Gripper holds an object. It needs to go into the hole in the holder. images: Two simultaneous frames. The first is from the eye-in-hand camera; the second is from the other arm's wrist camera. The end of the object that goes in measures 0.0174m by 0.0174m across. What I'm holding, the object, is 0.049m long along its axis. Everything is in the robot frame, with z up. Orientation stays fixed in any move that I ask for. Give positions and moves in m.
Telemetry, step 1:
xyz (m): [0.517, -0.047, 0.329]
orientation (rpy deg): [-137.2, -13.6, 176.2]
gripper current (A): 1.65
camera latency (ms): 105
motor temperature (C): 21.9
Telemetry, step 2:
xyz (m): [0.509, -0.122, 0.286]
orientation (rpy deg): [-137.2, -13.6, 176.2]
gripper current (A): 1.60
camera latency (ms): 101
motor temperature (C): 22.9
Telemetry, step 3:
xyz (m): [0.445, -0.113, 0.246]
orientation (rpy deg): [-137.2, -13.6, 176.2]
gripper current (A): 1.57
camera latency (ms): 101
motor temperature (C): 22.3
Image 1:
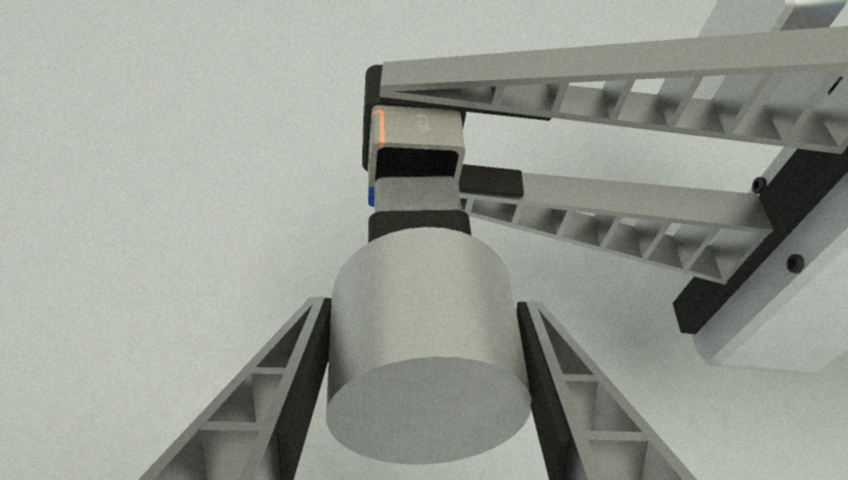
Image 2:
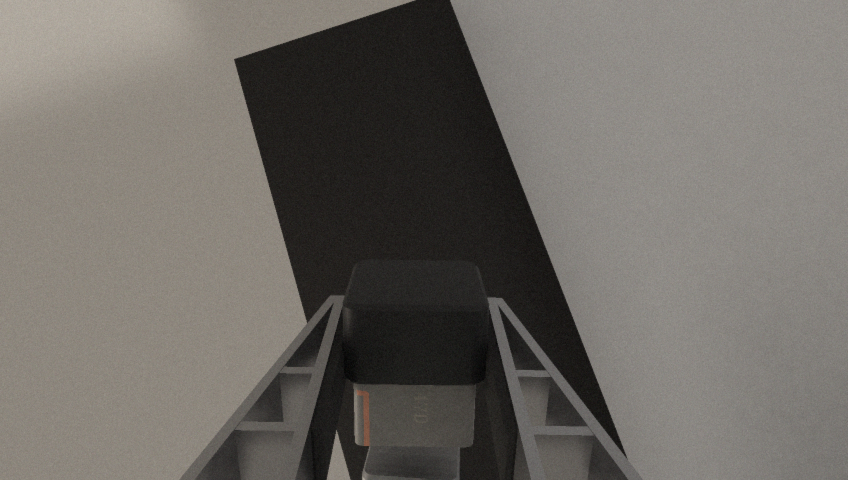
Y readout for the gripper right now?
-0.113

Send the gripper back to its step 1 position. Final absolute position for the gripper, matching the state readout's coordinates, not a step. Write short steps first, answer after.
Now at [0.445, -0.113, 0.246]
Move by [0.072, 0.066, 0.083]
x: 0.445 + 0.072 = 0.517
y: -0.113 + 0.066 = -0.047
z: 0.246 + 0.083 = 0.329
=> [0.517, -0.047, 0.329]

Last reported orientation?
[-137.2, -13.6, 176.2]
